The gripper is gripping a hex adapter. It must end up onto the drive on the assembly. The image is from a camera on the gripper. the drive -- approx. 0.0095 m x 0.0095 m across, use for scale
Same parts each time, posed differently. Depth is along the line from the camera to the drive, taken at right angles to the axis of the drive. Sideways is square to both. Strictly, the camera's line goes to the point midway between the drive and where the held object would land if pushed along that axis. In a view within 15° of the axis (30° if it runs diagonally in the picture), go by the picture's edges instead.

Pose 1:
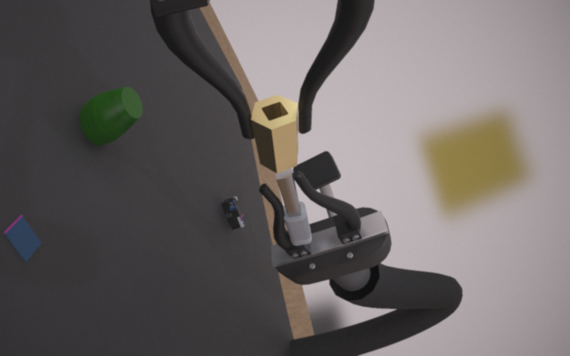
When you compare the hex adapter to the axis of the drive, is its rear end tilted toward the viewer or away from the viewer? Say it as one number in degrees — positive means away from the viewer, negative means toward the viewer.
-10

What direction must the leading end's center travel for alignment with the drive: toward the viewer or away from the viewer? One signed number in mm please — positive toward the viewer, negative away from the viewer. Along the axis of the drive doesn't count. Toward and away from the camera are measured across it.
0.2

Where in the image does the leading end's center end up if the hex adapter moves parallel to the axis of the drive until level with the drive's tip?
(283, 172)

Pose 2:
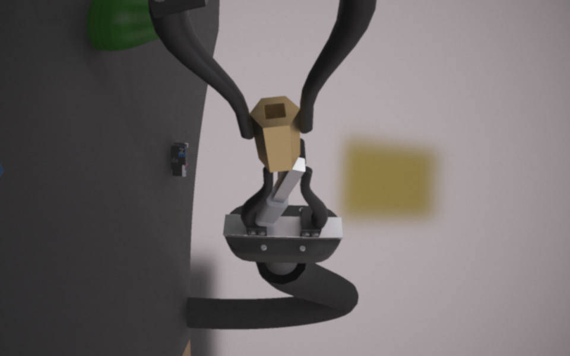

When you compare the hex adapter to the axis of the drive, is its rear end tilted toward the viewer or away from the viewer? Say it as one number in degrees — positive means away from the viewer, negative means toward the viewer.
-8

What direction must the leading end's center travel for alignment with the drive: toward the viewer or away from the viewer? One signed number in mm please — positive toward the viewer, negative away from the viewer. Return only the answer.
-5.3

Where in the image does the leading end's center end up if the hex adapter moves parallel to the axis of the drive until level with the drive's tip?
(277, 160)

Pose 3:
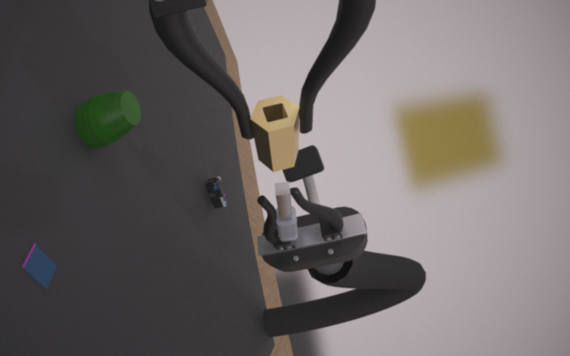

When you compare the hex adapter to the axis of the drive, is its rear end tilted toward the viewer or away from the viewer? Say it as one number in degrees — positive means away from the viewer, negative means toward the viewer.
-4

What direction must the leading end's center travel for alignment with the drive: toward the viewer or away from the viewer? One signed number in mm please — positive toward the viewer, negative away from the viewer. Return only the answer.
4.8

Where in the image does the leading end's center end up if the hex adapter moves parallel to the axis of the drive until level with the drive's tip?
(281, 182)

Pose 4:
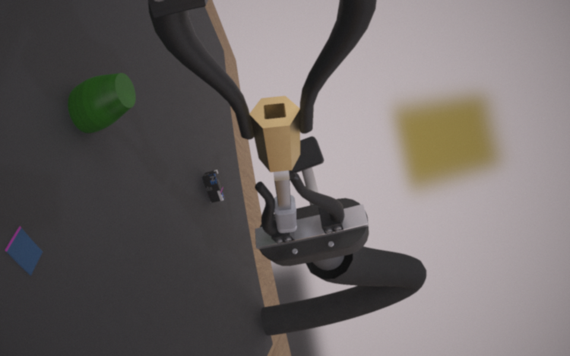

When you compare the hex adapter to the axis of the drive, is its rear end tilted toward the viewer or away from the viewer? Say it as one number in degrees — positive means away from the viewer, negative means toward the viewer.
0

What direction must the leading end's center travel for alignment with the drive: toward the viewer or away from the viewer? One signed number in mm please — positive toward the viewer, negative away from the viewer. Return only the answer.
0.0

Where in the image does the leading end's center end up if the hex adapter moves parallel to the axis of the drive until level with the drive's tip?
(281, 173)
